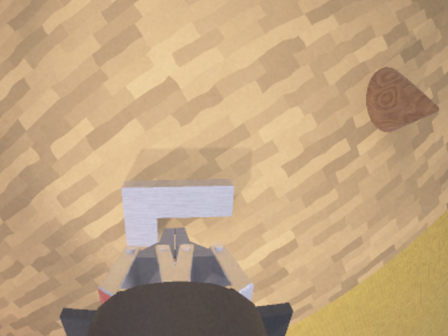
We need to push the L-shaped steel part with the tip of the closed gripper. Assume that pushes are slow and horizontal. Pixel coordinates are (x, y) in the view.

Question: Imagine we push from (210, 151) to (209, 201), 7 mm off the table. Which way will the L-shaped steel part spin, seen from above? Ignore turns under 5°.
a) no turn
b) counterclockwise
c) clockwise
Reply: c
